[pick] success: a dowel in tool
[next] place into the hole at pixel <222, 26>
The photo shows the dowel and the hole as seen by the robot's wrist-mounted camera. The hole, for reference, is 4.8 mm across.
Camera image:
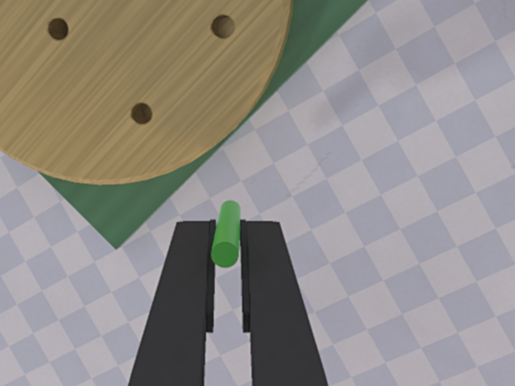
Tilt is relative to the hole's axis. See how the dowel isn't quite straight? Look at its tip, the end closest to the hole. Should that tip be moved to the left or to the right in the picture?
Right
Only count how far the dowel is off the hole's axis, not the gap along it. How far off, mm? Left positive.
-2.6 mm
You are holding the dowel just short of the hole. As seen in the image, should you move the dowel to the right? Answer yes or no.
No
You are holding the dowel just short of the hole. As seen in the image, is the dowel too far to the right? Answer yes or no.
Yes
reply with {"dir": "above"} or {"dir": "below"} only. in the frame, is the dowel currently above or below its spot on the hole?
{"dir": "below"}
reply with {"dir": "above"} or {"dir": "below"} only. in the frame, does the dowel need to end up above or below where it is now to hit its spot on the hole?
{"dir": "above"}
